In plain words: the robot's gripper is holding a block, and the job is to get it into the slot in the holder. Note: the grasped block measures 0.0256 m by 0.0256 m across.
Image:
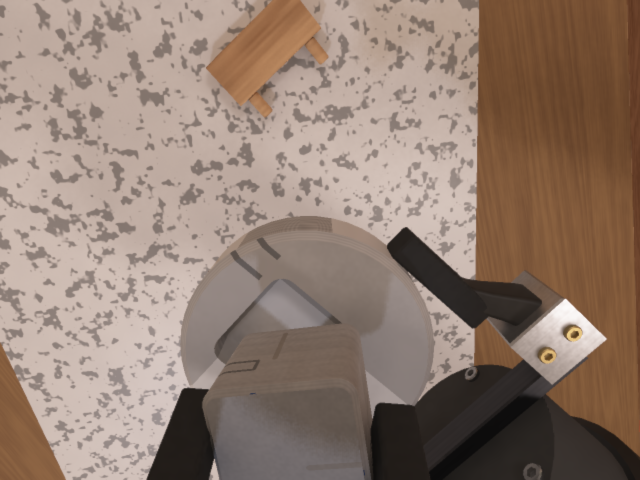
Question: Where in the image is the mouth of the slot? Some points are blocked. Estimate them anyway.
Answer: [286, 347]

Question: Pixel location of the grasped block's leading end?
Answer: [307, 381]

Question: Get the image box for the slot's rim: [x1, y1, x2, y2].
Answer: [207, 272, 366, 415]

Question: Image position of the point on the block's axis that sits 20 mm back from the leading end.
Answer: [291, 442]

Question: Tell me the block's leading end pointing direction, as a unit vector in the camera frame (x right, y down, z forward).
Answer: [0.10, -0.21, 0.97]

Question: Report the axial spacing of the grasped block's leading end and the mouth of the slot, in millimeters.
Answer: 11.6 mm

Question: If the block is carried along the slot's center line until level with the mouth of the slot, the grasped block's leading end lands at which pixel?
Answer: [309, 354]

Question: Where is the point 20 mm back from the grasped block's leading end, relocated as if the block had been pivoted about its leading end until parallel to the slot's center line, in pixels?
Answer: [303, 449]

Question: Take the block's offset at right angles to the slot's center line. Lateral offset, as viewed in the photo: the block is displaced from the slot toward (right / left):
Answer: Right

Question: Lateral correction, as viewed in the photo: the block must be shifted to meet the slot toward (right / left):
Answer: Left

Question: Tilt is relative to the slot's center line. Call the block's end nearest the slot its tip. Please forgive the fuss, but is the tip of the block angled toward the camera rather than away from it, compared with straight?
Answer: No

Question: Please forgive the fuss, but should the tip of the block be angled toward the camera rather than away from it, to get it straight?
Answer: Yes

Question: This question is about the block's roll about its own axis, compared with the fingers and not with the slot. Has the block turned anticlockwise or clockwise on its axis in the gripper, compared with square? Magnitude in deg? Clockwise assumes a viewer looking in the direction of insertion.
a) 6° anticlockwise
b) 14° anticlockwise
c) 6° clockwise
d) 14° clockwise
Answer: b

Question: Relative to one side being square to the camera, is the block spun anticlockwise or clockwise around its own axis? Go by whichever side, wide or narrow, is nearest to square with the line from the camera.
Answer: Anticlockwise

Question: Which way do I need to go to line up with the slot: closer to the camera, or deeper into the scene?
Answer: Closer to the camera.

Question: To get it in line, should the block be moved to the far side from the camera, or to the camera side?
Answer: To the camera side, 1.2 mm.

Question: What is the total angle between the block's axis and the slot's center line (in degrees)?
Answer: 7°
